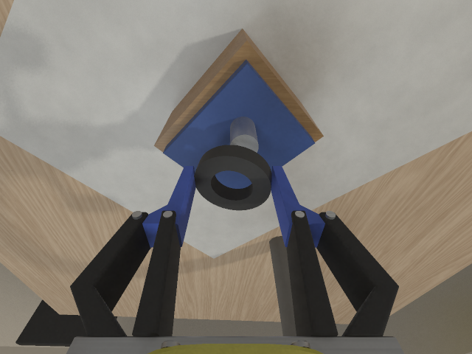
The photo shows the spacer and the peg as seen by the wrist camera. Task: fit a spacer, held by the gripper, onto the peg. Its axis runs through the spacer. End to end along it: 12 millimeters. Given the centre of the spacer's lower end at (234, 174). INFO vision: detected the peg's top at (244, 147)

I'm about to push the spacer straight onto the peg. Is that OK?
Not yet. Swing the spacer's tail end 10° to the right and 5° toward the viewer, pivoting on its leading end. Shift the spacer 8.1 mm to the right and 14.9 mm toward the viewer. Then guide it straight on.

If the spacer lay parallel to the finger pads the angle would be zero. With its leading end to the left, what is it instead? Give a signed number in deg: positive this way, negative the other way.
-10

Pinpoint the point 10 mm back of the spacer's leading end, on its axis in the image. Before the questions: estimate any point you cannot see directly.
(232, 184)

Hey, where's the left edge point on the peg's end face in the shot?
(229, 148)

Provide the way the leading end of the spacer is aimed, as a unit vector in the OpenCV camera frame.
[0.17, -0.71, 0.68]

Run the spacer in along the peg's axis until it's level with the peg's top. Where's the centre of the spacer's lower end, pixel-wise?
(234, 164)

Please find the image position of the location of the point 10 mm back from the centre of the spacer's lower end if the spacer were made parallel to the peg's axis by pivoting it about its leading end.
(234, 183)
